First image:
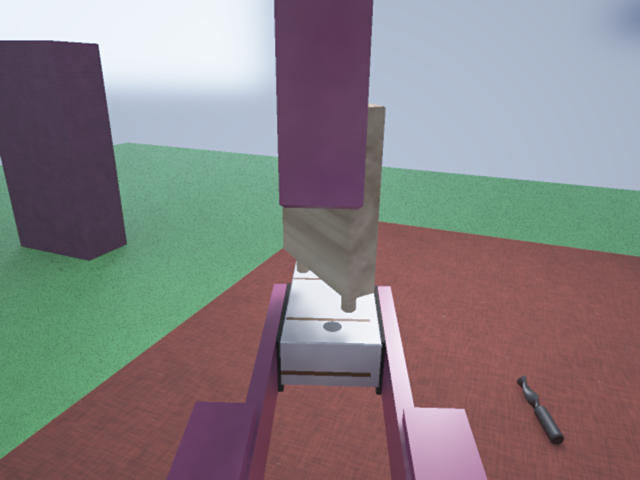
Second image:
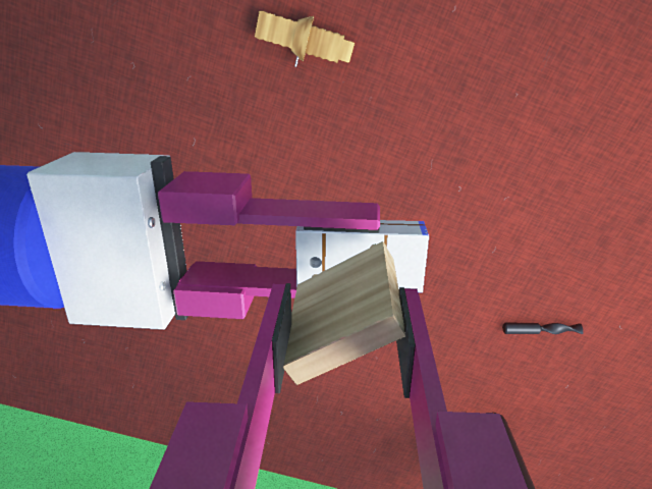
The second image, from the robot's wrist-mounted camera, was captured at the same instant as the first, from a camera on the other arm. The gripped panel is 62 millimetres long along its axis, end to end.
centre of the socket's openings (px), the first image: (332,301)
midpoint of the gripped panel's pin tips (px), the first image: (323,289)
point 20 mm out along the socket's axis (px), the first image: (334,249)
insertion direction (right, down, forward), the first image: [-0.02, 0.92, 0.39]
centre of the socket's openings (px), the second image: (348,263)
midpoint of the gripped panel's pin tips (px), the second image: (345,263)
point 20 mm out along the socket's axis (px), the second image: (347,285)
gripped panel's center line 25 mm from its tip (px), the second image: (344,292)
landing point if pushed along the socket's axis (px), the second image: (345,257)
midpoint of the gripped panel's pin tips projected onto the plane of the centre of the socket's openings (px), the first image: (323,303)

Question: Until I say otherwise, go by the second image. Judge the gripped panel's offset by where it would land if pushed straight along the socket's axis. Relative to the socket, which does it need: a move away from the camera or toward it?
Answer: away

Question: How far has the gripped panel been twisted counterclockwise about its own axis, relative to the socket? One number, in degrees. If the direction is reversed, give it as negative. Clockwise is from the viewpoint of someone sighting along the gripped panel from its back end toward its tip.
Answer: 32

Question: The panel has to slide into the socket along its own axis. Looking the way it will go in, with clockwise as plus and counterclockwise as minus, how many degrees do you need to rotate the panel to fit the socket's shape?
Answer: +32°

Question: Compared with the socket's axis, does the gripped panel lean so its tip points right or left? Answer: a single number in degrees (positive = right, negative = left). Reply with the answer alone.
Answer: 0

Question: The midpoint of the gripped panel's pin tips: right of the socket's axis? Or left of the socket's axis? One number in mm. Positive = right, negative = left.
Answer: -1.4

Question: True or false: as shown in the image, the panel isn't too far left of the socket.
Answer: False

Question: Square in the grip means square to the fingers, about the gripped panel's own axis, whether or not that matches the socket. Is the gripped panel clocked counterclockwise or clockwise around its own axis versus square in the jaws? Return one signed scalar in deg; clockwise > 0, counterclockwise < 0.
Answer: -32
